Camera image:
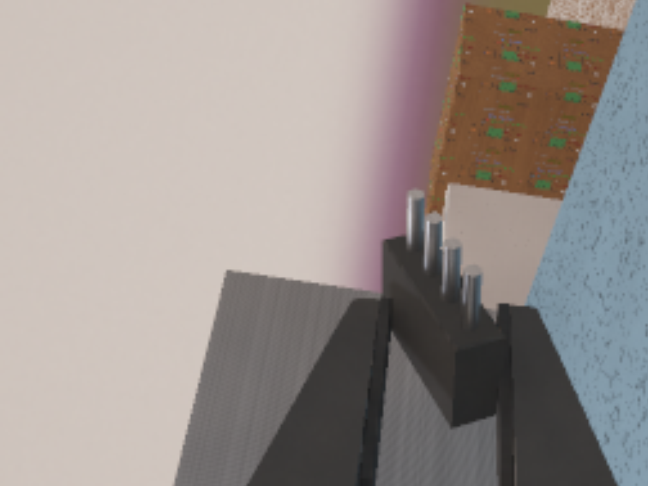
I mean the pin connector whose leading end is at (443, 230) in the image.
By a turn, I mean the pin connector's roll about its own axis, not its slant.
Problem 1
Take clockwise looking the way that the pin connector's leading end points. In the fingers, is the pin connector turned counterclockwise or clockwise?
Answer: Clockwise
